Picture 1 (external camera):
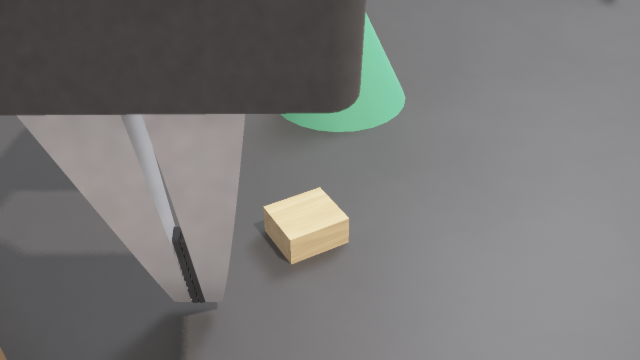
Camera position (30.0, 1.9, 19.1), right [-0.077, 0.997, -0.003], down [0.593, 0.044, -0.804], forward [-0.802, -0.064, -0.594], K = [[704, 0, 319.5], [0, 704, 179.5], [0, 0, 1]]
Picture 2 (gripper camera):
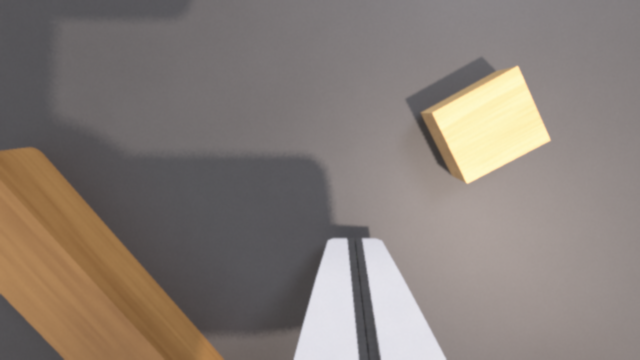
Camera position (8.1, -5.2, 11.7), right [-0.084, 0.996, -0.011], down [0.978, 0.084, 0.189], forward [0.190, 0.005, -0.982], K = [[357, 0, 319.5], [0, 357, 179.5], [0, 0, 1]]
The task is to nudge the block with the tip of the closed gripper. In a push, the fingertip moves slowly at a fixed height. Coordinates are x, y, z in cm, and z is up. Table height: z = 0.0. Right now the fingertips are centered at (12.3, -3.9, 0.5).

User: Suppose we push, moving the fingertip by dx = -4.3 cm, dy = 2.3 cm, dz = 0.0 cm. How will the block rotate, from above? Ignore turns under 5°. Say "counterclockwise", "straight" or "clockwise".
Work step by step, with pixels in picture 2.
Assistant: The push goes from (354, 243) to (443, 118).
In picture 2, it goes mostly up.
The center of mass is at (482, 125).
The push's line passes left of the center of mass.
Pushing up, left of the center of mass, turns it clockwise.
Answer: clockwise

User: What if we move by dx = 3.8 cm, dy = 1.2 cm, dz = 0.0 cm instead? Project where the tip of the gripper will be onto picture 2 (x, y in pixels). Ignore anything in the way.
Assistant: (376, 348)

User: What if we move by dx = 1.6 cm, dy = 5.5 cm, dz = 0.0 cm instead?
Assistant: (510, 300)
